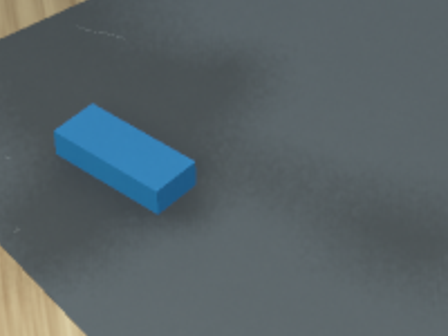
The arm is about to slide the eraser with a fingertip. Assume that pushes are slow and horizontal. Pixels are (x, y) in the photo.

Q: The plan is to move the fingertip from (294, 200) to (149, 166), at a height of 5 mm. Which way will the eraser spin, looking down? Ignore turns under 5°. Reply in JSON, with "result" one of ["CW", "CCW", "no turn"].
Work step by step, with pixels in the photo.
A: In the photo, it goes mostly left.
The center of mass is at (124, 157).
The push's line passes through the center of mass.
Pushing left, through the center of mass, slides it with almost no turn.
Answer: {"result": "no turn"}
